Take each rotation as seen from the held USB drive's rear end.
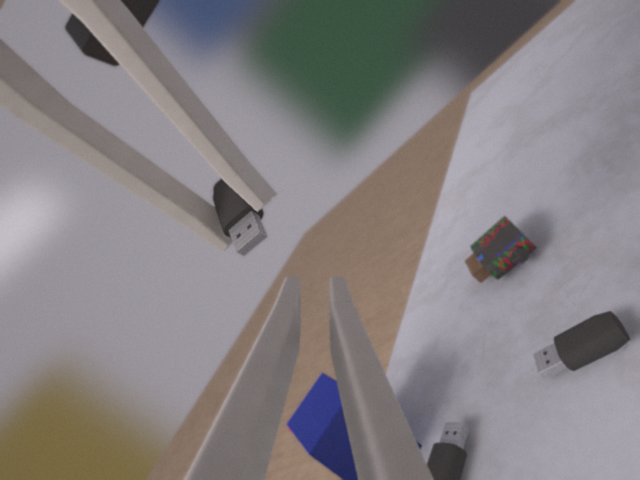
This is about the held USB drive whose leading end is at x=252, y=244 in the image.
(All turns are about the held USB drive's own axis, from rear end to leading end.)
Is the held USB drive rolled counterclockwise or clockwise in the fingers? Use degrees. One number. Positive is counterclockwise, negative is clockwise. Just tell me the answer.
10.3

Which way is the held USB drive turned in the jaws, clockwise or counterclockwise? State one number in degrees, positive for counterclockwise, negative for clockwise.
10.3

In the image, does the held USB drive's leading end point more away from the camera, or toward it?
Toward
